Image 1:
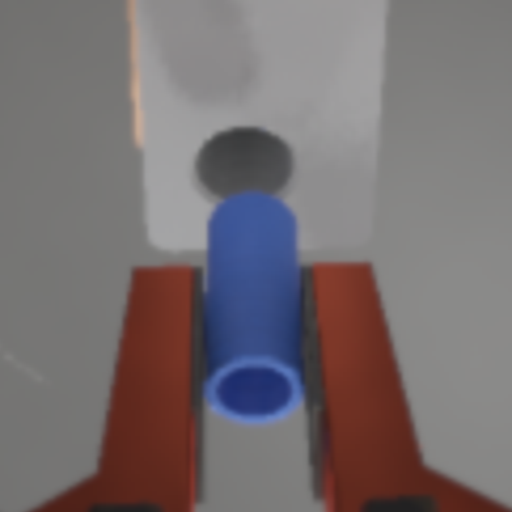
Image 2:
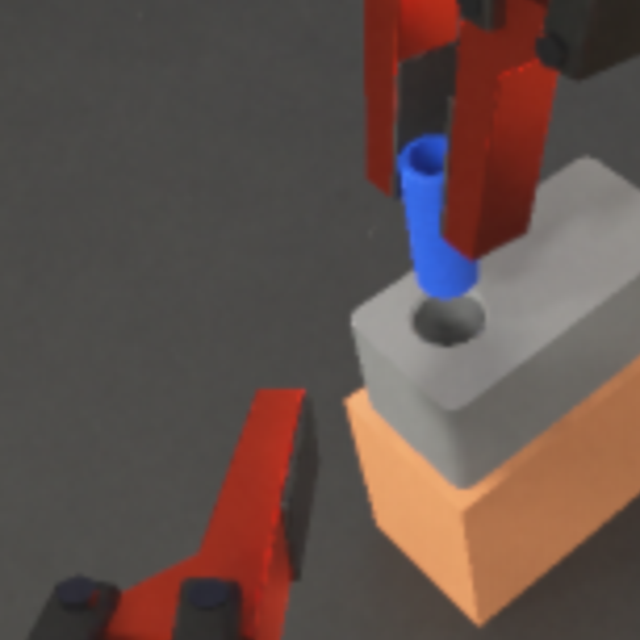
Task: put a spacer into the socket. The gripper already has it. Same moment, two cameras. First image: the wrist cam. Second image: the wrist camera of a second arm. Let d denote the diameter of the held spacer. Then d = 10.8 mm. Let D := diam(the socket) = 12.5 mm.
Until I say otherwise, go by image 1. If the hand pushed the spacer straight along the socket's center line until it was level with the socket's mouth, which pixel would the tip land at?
(250, 167)
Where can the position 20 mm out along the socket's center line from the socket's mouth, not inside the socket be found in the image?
(247, 279)
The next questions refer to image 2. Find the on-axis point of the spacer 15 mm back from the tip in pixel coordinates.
(440, 211)
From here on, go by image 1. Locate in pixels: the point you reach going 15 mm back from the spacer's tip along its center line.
(253, 314)
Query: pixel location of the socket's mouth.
(244, 169)
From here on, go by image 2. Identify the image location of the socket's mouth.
(448, 315)
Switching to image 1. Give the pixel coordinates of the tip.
(252, 227)
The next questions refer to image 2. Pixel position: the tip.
(447, 274)
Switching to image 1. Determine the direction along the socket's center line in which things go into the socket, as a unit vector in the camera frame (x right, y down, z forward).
[-0.04, -0.60, 0.80]
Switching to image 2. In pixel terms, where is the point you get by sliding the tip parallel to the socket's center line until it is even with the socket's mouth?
(453, 316)
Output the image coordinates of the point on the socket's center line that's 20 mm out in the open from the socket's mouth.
(439, 237)
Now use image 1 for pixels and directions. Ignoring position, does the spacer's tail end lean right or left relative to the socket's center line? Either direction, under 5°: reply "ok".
ok
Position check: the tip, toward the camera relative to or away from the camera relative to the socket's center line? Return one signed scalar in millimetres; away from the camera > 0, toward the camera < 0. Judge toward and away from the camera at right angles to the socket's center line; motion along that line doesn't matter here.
-0.3
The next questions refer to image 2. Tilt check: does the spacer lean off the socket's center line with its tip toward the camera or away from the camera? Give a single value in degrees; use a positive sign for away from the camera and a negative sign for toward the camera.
-1
